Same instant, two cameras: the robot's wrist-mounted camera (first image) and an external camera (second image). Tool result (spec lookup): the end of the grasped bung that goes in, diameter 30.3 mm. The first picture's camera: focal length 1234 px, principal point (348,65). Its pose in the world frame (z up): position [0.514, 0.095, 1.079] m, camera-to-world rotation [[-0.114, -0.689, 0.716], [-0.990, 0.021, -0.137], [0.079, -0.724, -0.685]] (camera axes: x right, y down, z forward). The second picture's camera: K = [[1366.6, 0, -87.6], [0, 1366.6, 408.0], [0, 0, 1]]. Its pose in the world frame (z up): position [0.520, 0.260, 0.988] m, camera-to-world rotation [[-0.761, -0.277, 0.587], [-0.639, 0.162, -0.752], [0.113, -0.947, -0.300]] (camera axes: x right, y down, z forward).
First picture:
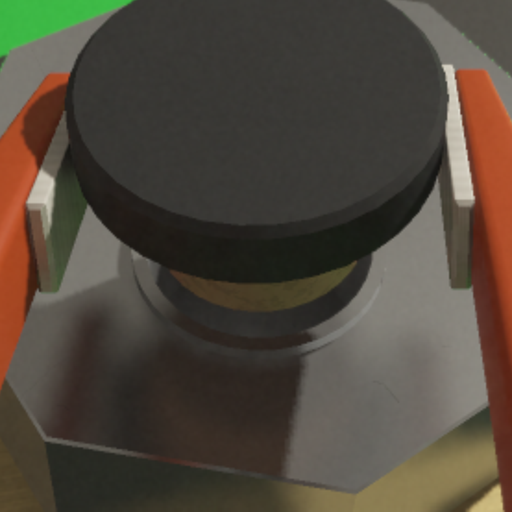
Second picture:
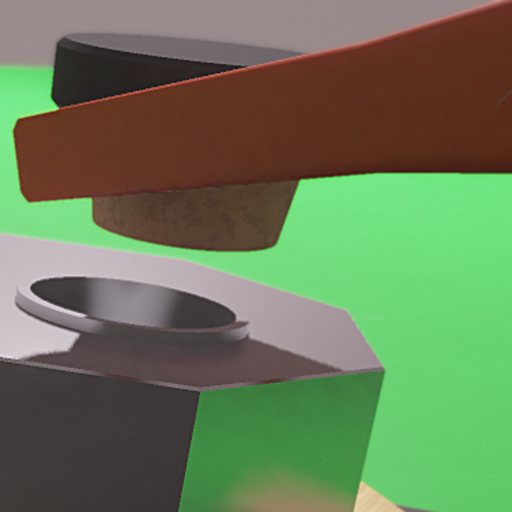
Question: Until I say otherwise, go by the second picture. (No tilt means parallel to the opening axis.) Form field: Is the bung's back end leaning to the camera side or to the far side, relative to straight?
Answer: The back end leans 3° to the camera side.
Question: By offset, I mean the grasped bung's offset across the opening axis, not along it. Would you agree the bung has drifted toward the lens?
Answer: Yes
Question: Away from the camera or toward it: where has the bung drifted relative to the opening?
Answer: Toward it
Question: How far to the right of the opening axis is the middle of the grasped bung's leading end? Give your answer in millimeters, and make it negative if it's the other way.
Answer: +6
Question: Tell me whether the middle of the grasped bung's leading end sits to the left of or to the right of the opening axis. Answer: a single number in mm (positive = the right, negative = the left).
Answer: +6
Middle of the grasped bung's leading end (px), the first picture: (262,223)
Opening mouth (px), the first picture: (260,241)
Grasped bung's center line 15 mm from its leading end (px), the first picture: (260,141)
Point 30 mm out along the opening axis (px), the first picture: (268,83)
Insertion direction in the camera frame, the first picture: [-0.08, 0.72, 0.68]
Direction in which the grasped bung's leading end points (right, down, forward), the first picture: [-0.03, 0.72, 0.70]
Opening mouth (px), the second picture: (132,301)
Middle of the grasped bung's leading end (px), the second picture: (183,229)
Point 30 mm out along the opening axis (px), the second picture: (166,95)
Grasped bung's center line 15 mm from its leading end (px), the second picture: (200,123)
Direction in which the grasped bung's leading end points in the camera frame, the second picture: [-0.09, 0.94, 0.34]
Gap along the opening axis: 12 mm
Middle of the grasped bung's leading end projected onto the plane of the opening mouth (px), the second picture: (169,311)
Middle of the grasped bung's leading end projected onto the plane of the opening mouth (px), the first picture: (259,281)
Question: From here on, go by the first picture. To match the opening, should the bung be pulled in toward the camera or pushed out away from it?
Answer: Pushed out
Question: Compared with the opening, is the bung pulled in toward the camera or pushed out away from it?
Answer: Pulled in
